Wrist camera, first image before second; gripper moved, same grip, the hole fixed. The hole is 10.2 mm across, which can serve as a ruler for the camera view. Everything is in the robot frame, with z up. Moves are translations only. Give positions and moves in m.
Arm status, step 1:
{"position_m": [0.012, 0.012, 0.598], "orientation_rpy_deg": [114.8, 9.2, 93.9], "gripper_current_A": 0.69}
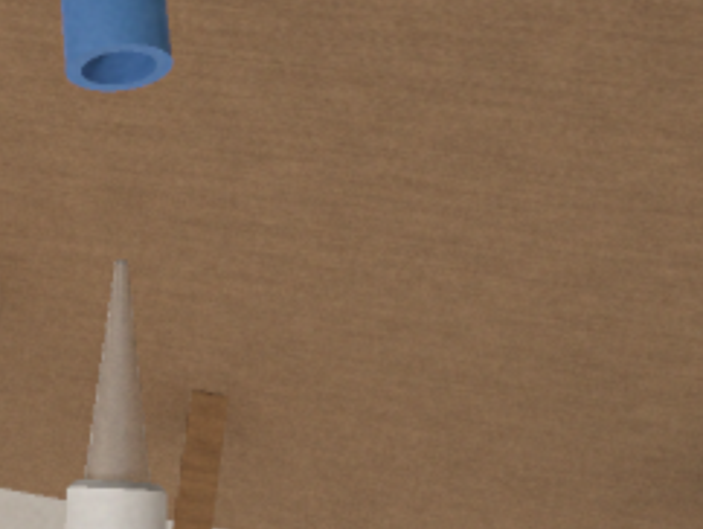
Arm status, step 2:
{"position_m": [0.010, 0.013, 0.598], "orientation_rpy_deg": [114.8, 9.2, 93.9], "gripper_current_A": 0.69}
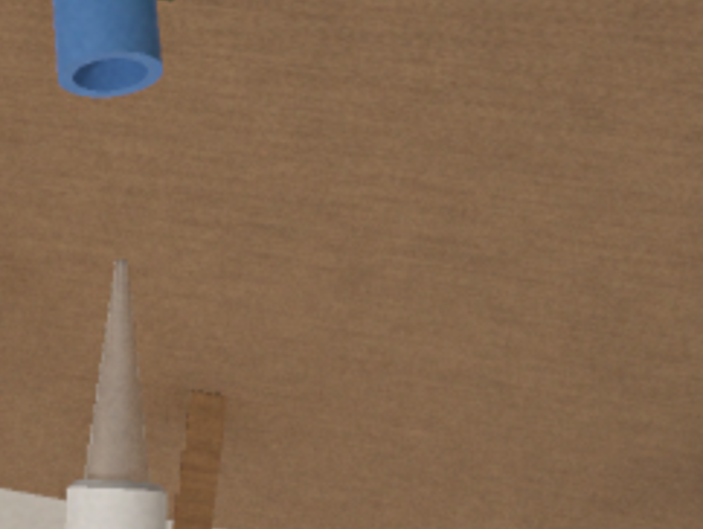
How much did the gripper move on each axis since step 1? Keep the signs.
[-0.002, 0.001, 0.000]
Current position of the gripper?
[0.010, 0.013, 0.598]
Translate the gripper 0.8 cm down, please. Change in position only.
[0.000, 0.000, -0.008]
